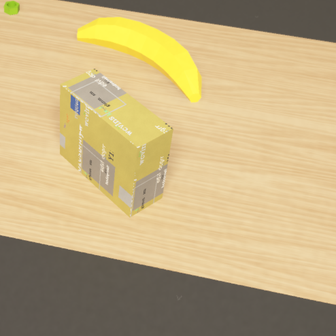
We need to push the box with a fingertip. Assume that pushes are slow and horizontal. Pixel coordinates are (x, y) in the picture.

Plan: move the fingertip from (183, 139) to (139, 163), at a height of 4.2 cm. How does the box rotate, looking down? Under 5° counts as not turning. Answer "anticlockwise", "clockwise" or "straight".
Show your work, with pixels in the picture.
In the picture, it goes mostly left.
The center of mass is at (112, 142). Projected to the push's height, it's at (113, 129).
The push's line passes below the center of mass.
Pushing left, below the center of mass, turns it clockwise.
Answer: clockwise
